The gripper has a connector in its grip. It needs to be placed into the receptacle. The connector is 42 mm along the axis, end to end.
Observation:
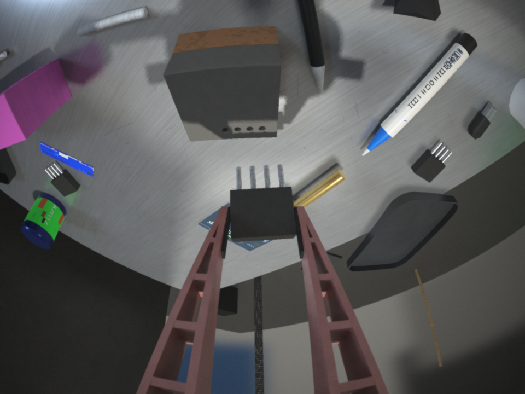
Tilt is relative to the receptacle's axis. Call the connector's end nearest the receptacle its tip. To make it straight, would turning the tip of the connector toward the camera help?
No

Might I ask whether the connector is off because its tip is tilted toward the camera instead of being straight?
Yes

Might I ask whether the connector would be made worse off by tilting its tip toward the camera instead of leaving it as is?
Yes

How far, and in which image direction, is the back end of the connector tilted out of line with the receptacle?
2° to the right

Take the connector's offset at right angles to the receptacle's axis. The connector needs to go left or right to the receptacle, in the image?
Left

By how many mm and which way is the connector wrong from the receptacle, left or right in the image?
9.4 mm right
